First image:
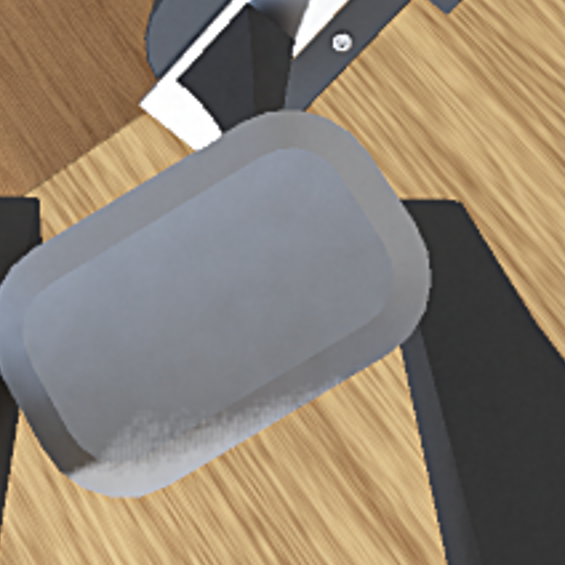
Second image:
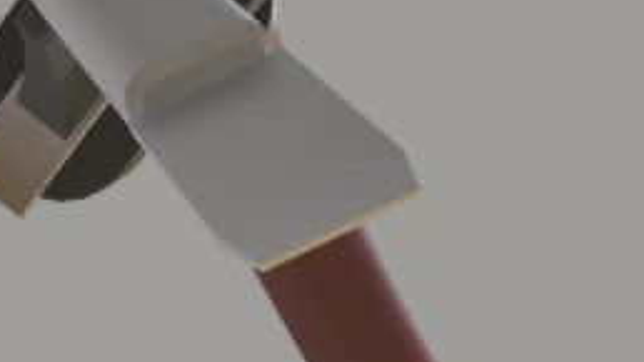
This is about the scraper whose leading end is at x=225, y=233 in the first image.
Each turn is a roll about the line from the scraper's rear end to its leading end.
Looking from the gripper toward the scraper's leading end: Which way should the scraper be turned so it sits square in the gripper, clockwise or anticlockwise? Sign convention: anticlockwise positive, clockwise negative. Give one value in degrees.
-31
